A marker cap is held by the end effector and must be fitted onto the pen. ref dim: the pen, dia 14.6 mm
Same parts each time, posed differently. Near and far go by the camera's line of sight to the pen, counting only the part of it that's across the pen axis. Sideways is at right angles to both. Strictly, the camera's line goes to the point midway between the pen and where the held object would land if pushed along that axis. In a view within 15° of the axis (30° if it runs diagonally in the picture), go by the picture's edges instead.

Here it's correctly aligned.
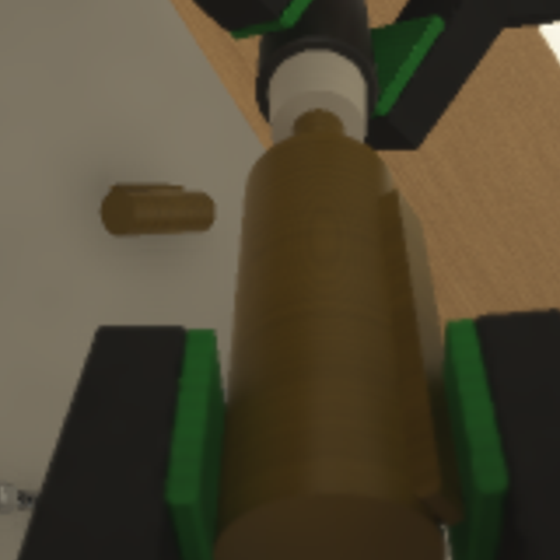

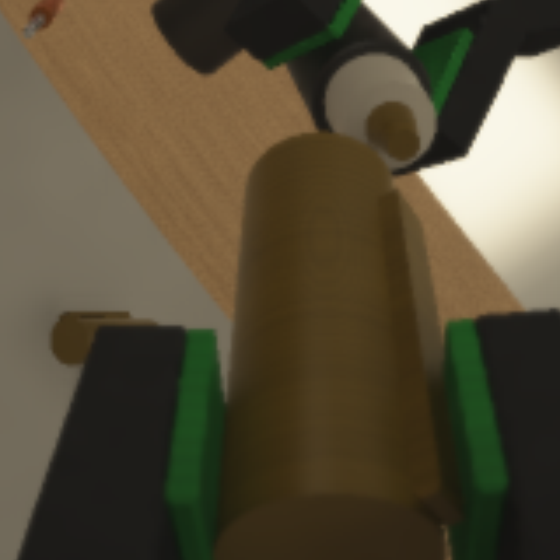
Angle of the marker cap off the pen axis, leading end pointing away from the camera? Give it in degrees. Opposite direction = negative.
-4.8

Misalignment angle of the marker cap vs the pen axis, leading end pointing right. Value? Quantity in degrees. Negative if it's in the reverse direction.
12.3

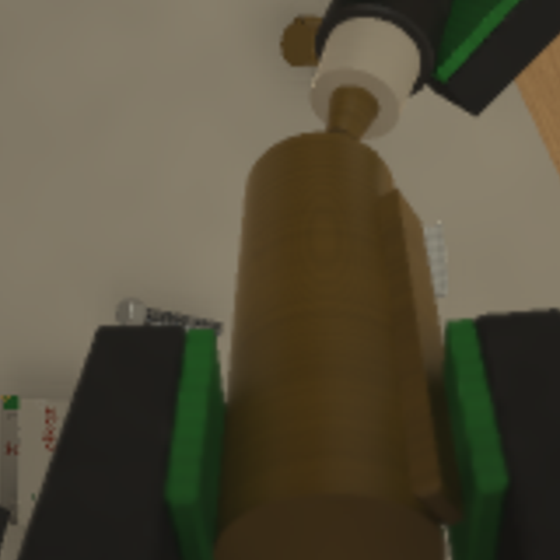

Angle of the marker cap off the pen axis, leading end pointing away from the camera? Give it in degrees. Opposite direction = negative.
17.3

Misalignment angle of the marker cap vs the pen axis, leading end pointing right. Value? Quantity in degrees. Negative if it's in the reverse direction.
-12.4

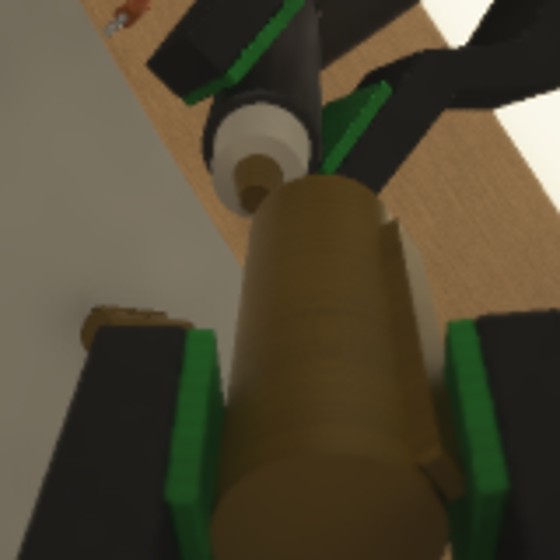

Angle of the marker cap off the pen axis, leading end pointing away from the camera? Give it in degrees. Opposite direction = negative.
0.2

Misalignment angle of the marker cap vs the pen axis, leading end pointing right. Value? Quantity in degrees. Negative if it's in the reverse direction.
0.1

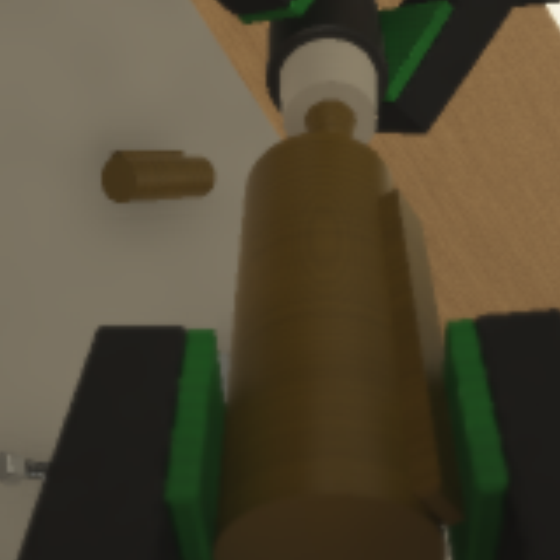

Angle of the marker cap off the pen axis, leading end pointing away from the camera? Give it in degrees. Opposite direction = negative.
2.8

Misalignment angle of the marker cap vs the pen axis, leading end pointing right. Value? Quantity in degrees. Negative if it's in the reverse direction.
0.4

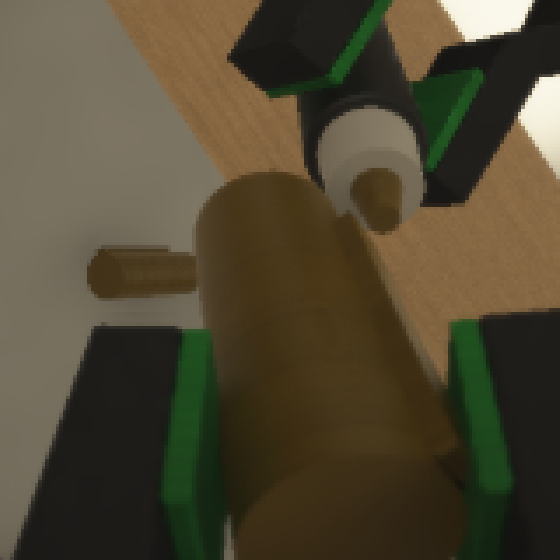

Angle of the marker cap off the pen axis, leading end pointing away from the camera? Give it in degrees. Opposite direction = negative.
4.8

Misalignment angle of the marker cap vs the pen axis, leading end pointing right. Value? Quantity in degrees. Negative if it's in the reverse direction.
-6.2

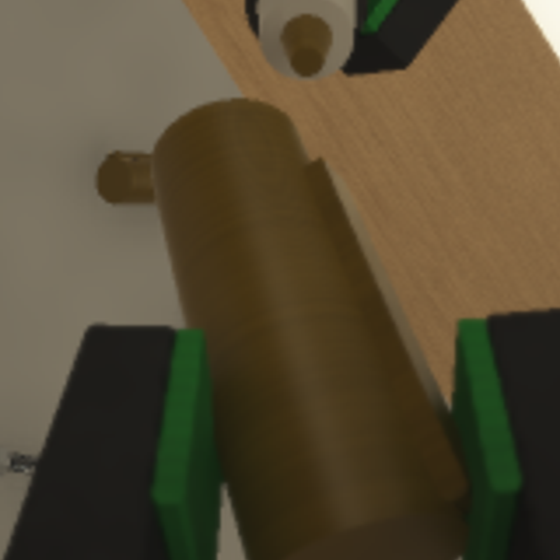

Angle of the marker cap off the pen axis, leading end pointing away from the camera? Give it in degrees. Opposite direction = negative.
-8.8

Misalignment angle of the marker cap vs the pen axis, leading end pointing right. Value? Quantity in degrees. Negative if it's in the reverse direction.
-15.8

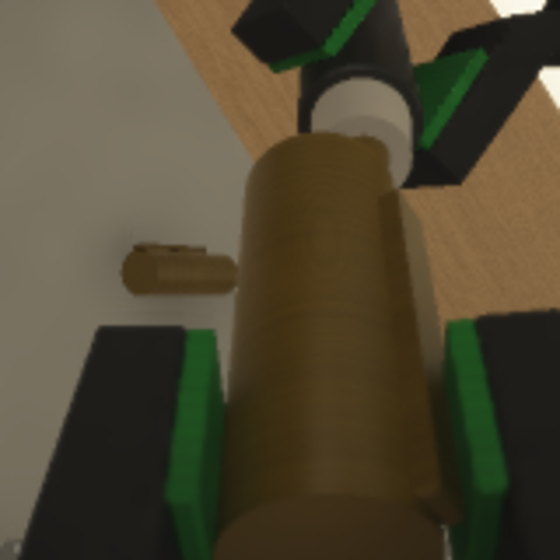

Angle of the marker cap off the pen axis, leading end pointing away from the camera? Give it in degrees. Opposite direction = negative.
-4.6

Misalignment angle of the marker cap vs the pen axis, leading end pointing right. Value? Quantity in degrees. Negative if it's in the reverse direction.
-0.8
